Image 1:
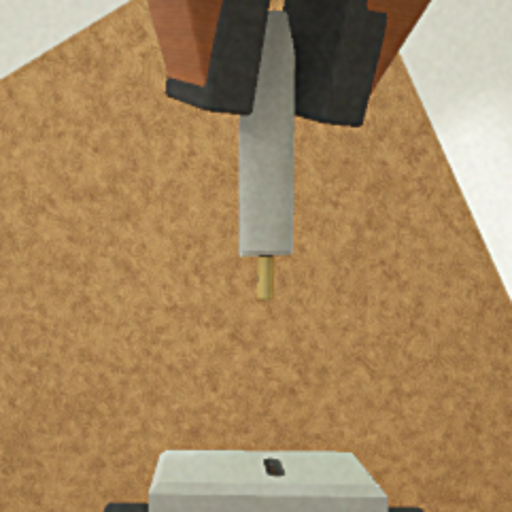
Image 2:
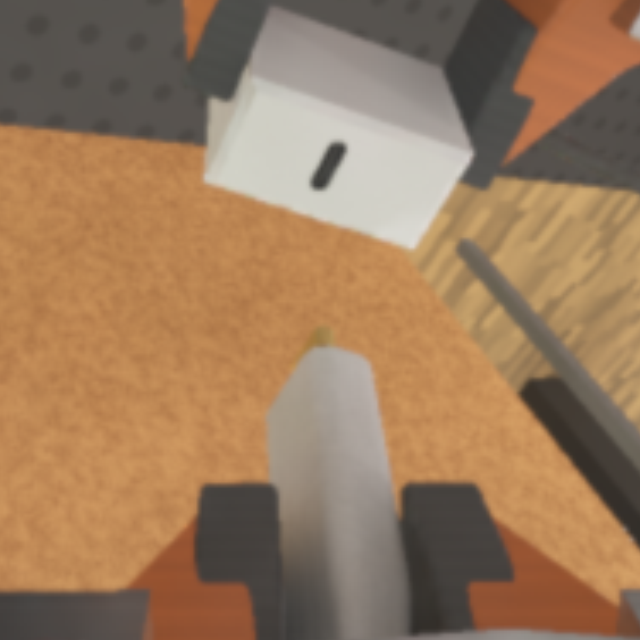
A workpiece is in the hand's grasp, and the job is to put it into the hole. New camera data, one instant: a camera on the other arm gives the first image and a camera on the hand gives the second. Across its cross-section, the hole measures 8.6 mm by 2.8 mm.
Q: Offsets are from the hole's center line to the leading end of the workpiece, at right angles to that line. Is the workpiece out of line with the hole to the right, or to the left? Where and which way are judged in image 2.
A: left
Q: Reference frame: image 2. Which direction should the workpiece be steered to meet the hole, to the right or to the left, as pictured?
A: It should be steered to the right.
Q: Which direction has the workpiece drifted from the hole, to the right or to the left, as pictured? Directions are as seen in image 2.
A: It has drifted to the left.
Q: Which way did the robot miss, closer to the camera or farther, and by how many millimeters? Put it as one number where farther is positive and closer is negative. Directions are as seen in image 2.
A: +9.7 mm
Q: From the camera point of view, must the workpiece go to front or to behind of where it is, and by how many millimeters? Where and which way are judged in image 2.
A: To front, 9.7 mm
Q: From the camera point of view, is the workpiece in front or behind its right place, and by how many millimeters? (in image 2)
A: Behind, 9.7 mm
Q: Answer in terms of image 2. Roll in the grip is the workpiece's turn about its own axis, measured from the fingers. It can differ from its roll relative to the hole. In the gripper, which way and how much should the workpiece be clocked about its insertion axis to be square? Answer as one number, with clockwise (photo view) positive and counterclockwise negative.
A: -25°
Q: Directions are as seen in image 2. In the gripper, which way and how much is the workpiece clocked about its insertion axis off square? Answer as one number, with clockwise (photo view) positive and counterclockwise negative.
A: 25°
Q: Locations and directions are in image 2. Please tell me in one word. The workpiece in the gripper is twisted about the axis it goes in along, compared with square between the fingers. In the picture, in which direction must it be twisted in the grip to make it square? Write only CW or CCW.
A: CCW
